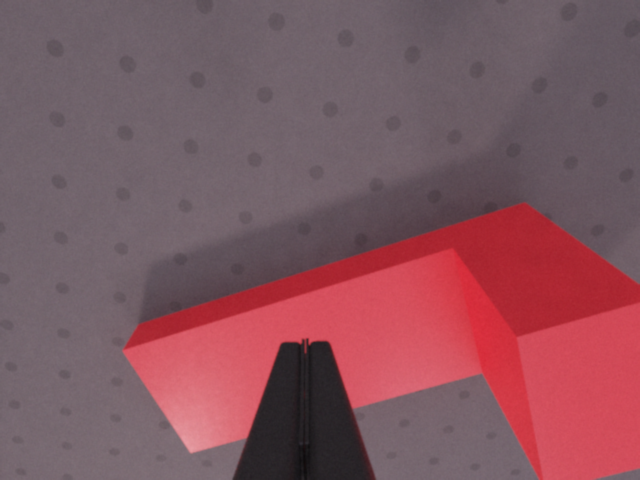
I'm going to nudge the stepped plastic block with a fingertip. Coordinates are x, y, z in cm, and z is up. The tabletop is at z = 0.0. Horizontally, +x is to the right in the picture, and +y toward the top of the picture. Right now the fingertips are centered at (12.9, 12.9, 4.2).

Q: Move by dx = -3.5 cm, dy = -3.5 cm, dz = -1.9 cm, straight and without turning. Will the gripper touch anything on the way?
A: No
